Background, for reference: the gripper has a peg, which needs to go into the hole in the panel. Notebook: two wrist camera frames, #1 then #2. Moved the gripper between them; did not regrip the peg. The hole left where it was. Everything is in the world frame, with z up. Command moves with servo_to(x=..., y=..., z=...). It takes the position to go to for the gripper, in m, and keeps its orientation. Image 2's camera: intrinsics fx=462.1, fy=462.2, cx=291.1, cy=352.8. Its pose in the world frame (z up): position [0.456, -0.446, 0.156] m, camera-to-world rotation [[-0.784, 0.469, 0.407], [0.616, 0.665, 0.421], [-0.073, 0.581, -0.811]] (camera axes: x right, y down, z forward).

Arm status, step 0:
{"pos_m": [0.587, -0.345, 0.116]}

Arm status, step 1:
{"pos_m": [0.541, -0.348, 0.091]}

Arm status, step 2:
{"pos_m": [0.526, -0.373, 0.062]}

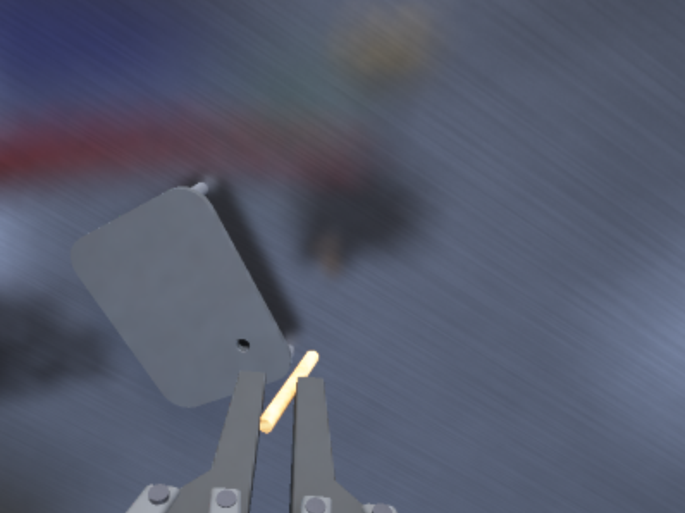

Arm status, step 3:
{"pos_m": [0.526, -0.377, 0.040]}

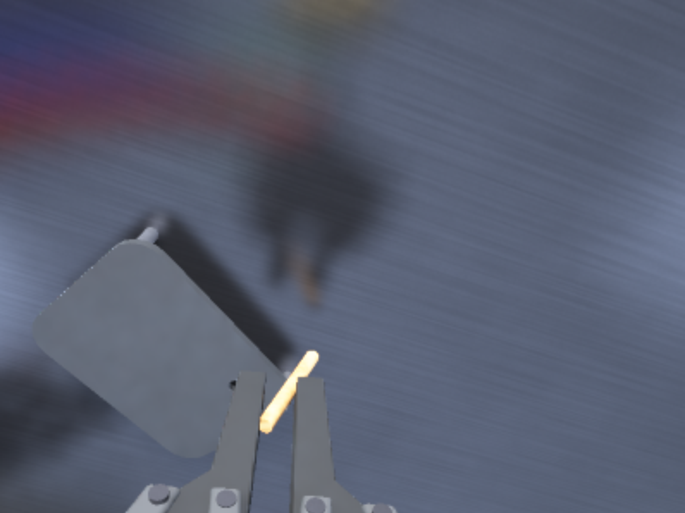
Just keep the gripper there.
servo_to(x=0.526, y=-0.377, z=0.040)
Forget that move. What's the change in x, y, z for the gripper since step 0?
[-0.061, -0.032, -0.076]
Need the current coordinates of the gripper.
[0.526, -0.377, 0.040]
